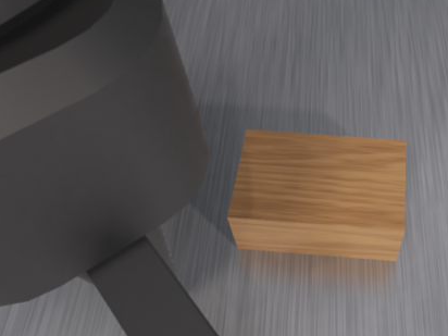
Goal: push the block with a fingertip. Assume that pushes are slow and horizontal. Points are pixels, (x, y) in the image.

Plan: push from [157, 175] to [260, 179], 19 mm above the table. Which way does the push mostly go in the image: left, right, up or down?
right

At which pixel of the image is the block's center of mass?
[321, 195]

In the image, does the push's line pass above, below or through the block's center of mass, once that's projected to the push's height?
Through it

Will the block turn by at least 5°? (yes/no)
no
